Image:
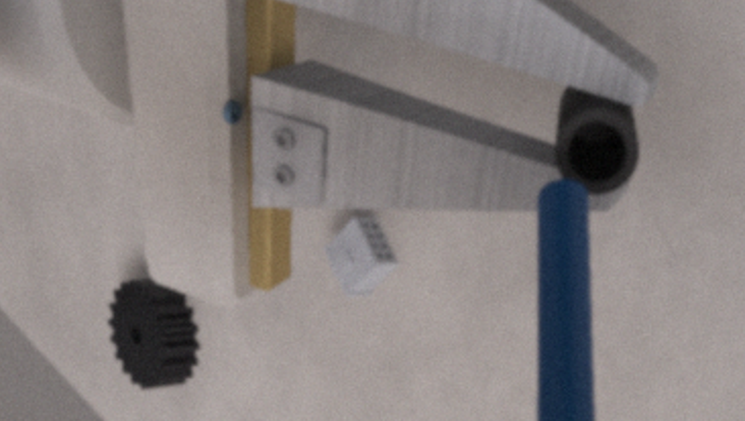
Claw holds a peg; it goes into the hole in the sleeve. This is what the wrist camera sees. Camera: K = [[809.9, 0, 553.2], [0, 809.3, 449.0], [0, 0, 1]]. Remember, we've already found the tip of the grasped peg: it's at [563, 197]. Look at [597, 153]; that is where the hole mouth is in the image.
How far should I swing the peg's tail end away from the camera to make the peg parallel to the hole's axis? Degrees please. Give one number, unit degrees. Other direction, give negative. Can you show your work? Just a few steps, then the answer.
If it were straight, the peg would be seen about 20° from end-on
It's seen about 48° from end-on
Its tail end leans 48 - 20 = 28° further from the camera, so its leading end points nearer to the camera
Answer: -28

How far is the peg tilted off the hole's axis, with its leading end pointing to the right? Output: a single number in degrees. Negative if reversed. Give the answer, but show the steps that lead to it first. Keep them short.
Leading end at [563, 197]
30 mm back along its center line: [565, 341]
If it were straight, that would be at [558, 270]
The difference has a component of 5.6 px to the right
At about 6.5 px/mm, that's 5.6 / 6.5 = 0.9 mm
Its tail end leans asin(0.9 / 30) = 2° that way, so its leading end points to the left
Answer: -2

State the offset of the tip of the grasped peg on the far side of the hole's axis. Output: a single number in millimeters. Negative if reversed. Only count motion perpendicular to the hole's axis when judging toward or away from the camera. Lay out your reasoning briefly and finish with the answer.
Leading end at [563, 197], hole at [597, 153]
Gap along the axis ≈ 13.2 mm
Pushed straight in, it lands at [564, 172]
Its miss has a component of 19.5 px further from the camera
Scale that way ≈ 5.37 px/mm
Offset = 19.5 / 5.37 = 3.6 mm
Answer: 3.6
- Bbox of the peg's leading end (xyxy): [537, 179, 588, 215]
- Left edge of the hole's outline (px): [568, 153]
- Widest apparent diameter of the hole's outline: 59 px
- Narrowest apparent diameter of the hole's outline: 57 px
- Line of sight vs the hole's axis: 17°
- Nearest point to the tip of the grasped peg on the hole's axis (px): [597, 177]
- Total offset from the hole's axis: 7.0 mm
